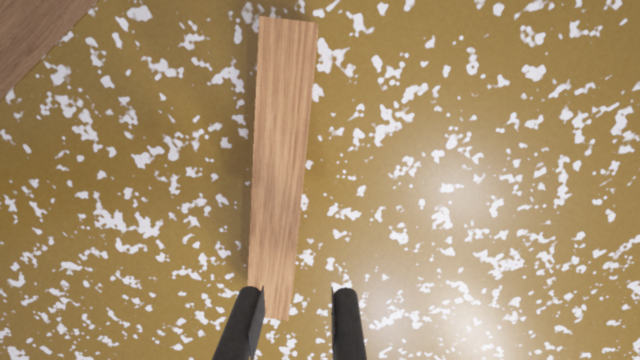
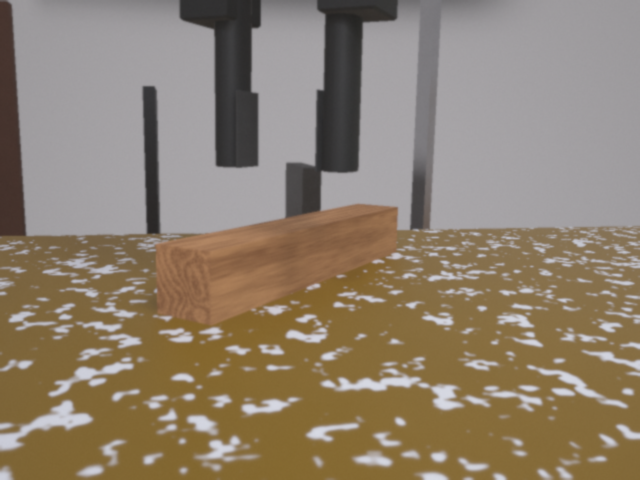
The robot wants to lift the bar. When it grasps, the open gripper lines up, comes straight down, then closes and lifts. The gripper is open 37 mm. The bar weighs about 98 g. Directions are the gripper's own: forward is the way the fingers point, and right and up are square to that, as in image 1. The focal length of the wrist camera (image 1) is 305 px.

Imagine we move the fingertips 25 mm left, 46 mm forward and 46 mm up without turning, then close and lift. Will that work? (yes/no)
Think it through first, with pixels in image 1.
Open fingertips: (235, 192) and (292, 193)
Their height above the table: 15 mm
Way in: a finger hits the bar at (300, 192).
Answer: no

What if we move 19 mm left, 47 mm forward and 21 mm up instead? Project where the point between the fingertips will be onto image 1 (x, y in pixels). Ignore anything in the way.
(275, 225)

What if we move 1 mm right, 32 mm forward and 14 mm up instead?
(303, 247)

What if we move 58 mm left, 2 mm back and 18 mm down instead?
(197, 326)

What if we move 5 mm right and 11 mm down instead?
(307, 316)
